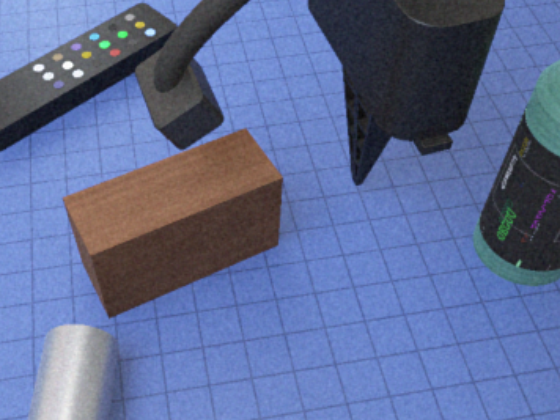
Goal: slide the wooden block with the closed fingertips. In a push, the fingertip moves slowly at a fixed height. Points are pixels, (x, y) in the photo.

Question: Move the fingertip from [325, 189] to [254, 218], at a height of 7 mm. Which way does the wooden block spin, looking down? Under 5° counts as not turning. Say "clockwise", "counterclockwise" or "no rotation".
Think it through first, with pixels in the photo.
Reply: In the photo, it goes mostly left.
The center of mass is at [177, 223]. Projected to the push's height, it's at [180, 248].
The push's line passes through the center of mass.
Pushing left, through the center of mass, slides it with almost no turn.
Answer: no rotation
